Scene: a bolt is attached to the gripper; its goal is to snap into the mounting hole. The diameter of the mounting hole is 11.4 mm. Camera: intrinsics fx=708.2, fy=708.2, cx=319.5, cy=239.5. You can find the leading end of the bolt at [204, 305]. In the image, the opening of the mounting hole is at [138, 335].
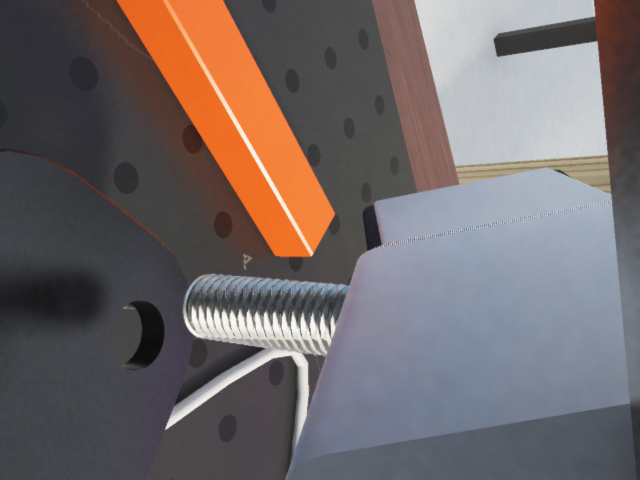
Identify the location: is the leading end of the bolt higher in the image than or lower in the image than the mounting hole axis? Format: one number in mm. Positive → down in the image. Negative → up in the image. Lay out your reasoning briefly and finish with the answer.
Tip at [204, 305], mounting hole at [138, 335]
Gap along the axis ≈ 14.0 mm
Pushed straight in, it lands at [141, 301]
Its miss has a component of 33.3 px up in the image
Scale that way ≈ 6.15 px/mm
Offset = 33.3 / 6.15 = 5.4 mm
Final answer: -5.4
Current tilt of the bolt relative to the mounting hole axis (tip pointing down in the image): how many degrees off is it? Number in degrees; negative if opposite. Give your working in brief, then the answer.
Tip at [204, 305]
20 mm back along its center line: [307, 317]
If it were straight, that would be at [312, 312]
The difference has a component of 5.7 px down in the image
At about 7.35 px/mm, that's 5.7 / 7.35 = 0.8 mm
Its tail end leans asin(0.8 / 20) = 2° that way, so its tip points up in the image
Final answer: -2
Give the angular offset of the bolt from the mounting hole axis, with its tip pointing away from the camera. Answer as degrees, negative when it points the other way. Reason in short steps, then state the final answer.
If it were straight, the bolt would be seen about 47° from end-on
It's seen about 44° from end-on
Its tail end leans 47 - 44 = 3° toward the camera, so its tip points away from the camera
Final answer: 3
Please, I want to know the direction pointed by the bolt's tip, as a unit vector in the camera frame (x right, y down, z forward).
[-0.80, -0.02, 0.60]
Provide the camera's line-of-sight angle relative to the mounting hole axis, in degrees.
42
